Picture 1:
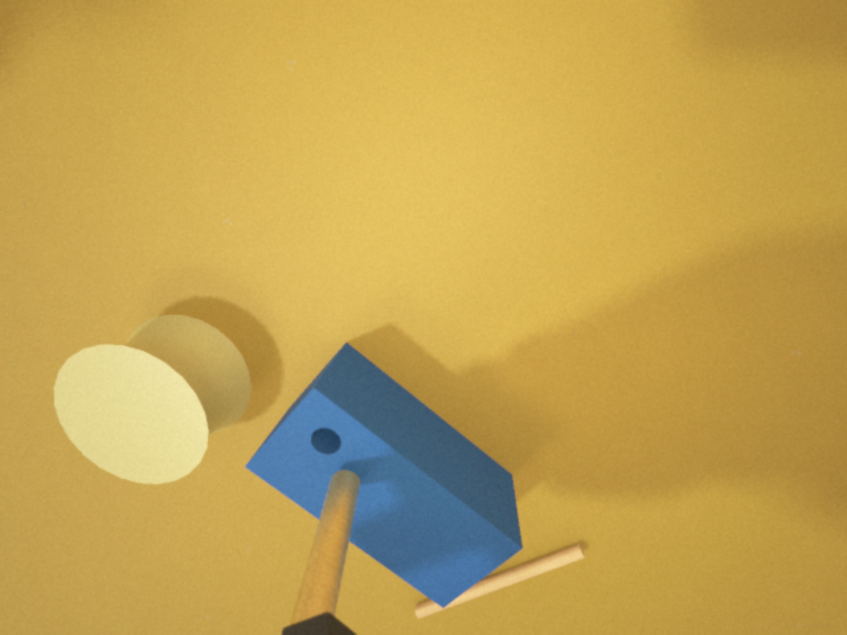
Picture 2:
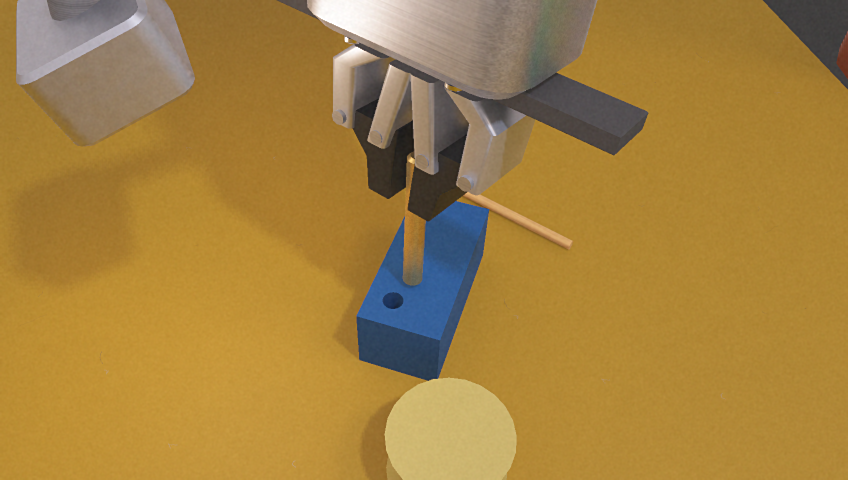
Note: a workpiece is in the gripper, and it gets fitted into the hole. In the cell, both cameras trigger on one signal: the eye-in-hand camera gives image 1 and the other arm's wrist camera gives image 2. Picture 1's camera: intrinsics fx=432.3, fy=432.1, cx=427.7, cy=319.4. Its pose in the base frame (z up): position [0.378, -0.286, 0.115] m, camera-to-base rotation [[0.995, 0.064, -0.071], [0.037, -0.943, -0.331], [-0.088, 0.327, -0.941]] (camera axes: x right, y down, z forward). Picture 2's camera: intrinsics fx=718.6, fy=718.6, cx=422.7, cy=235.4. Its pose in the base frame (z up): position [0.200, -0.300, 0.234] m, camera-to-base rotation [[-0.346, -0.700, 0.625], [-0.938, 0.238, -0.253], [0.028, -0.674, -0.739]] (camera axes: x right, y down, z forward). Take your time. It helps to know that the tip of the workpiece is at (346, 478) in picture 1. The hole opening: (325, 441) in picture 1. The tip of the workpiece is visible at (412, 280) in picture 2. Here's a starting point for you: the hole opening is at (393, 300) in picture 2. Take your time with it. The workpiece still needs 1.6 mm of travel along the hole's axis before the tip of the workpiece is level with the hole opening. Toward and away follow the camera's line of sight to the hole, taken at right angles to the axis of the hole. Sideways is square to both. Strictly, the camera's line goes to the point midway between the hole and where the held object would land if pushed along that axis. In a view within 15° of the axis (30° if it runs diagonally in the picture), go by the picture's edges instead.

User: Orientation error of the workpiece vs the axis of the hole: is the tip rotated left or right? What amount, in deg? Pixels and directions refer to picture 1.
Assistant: 6.1° left
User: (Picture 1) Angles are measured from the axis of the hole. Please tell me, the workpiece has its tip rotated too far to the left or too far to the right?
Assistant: Too far to the left.
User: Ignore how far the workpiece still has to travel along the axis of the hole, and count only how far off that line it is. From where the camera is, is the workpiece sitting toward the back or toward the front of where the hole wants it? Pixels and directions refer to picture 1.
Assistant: back
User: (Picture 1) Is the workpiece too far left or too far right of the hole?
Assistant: right
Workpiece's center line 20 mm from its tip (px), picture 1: (329, 550)
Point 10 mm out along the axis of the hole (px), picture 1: (311, 468)
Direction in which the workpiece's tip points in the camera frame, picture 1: [0.00, -0.38, 0.92]
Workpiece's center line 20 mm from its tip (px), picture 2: (414, 239)
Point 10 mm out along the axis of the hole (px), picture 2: (393, 283)
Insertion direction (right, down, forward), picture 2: [-0.03, 0.67, 0.74]
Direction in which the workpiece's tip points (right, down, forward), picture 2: [-0.04, 0.75, 0.66]
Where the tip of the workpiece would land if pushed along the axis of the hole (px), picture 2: (412, 283)
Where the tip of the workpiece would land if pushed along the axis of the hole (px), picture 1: (347, 474)
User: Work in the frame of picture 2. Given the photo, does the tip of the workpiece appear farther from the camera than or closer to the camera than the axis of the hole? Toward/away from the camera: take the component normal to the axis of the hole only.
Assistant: Farther
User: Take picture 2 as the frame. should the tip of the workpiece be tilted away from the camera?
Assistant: yes
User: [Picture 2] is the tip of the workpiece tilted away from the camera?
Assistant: no
